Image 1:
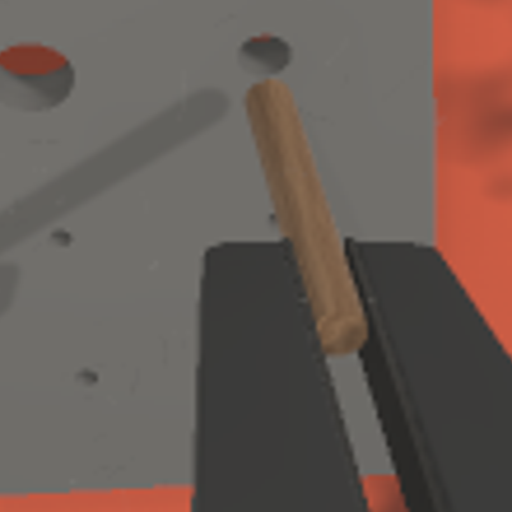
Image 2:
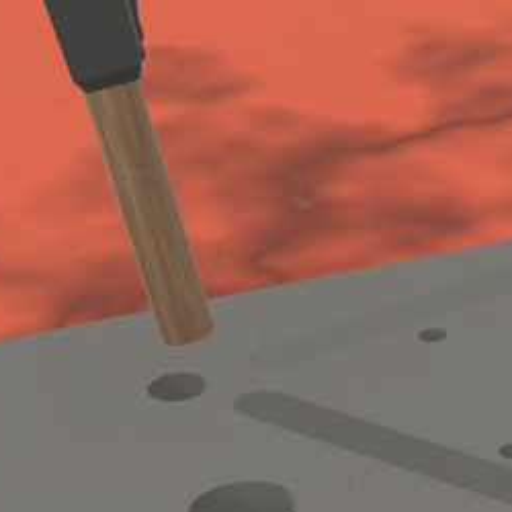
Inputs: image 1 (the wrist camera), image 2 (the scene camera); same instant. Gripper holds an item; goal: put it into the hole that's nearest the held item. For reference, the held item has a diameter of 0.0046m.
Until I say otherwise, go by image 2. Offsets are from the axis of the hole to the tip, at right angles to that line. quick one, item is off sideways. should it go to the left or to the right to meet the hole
to the left
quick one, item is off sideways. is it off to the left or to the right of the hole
to the right
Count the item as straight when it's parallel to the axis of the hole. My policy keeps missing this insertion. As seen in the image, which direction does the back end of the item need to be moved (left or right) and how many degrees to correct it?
Right, 9.4 degrees
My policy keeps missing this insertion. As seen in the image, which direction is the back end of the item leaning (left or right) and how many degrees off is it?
Left, 9.4 degrees
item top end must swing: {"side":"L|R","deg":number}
{"side":"R","deg":9.4}
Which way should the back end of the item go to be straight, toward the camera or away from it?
Toward the camera, by 4.6°.
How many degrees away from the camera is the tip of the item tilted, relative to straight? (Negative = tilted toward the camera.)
-4.6°
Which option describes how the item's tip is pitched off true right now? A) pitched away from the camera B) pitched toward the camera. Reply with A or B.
B
